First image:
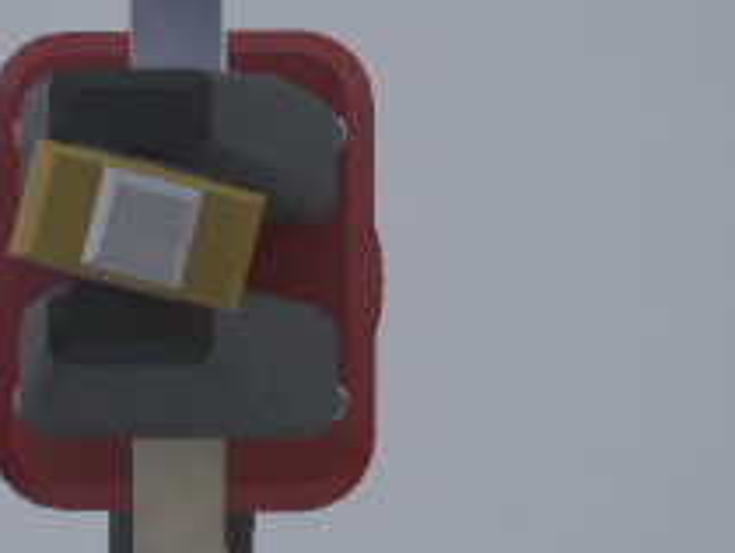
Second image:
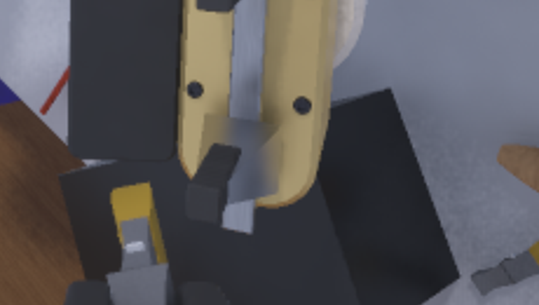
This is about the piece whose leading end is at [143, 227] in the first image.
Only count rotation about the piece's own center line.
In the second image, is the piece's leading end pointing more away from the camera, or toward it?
away
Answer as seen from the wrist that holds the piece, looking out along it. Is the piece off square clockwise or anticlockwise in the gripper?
anticlockwise
